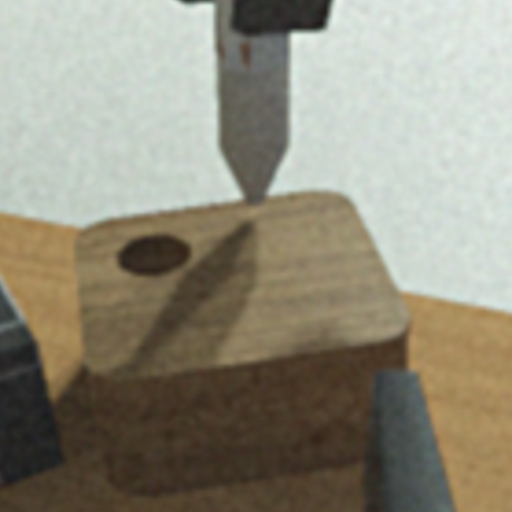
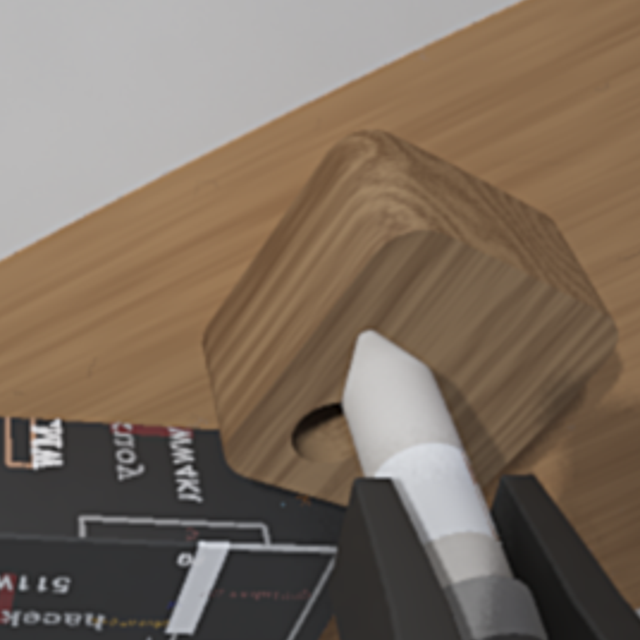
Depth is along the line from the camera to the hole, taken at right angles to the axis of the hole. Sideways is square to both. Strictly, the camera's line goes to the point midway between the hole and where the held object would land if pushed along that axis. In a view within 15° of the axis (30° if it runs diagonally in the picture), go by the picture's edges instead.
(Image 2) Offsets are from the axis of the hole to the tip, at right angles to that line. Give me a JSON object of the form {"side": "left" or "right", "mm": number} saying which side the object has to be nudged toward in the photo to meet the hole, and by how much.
{"side": "left", "mm": 9.9}
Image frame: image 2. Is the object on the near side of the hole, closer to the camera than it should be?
Yes
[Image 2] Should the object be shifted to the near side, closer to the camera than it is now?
No
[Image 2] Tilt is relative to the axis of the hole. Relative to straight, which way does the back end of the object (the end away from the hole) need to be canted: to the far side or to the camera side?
Far side
